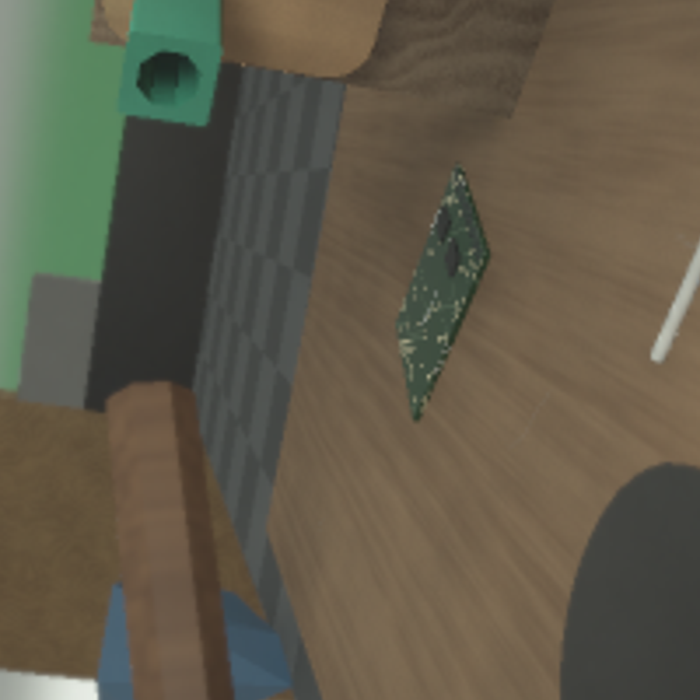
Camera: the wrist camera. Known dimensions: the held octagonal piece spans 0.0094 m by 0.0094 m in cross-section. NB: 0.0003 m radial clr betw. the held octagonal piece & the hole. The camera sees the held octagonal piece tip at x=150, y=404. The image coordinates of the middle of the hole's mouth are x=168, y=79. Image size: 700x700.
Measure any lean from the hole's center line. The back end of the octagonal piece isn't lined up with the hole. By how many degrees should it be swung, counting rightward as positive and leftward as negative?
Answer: -8.7°
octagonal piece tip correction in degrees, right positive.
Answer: 8.7
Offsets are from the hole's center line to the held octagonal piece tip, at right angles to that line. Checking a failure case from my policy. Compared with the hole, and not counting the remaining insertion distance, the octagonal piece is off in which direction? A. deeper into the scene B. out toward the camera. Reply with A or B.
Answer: A
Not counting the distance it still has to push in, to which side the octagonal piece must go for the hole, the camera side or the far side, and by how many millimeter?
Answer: To the camera side, 1.6 mm.
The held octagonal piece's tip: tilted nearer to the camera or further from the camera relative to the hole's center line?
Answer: Nearer
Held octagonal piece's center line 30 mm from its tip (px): x=180, y=677
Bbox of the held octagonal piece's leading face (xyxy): [106, 381, 194, 426]
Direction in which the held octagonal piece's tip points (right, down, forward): [-0.12, -0.89, 0.44]
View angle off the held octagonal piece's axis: 61.2 degrees
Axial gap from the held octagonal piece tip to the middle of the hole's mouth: 75.7 mm
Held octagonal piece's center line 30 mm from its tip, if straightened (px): x=136, y=636
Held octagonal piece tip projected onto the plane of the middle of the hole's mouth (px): x=172, y=88
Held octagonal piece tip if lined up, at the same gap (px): x=143, y=393
